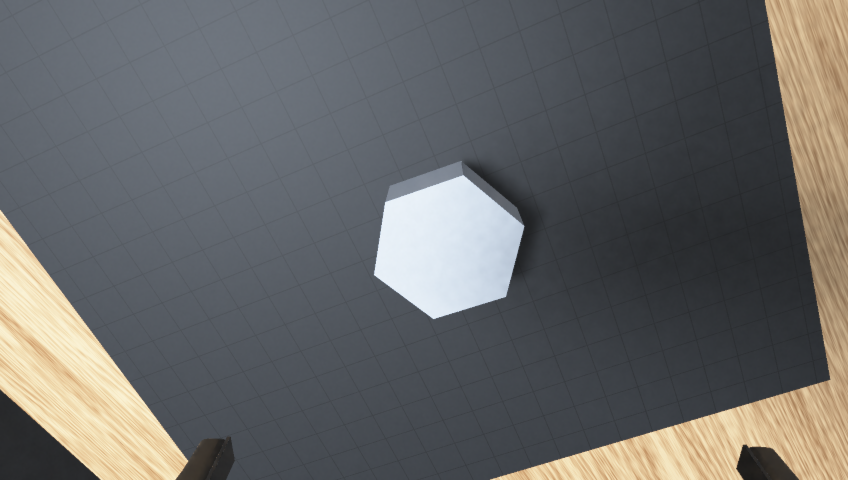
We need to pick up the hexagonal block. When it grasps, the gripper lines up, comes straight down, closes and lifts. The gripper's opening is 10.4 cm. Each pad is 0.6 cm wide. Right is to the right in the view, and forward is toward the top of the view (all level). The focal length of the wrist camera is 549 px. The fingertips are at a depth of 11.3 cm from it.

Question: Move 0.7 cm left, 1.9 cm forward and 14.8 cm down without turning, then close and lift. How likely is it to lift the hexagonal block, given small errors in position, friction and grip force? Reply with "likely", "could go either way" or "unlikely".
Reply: unlikely

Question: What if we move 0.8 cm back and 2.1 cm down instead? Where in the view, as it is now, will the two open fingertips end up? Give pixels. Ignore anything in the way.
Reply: [266, 411] and [689, 417]

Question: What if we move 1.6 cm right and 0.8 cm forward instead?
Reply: [307, 418] and [831, 425]

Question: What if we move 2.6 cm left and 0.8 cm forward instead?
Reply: [101, 417] and [615, 424]

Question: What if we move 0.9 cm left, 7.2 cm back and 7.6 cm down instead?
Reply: [301, 448] and [572, 452]

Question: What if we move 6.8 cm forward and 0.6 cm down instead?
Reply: [191, 113] and [811, 115]
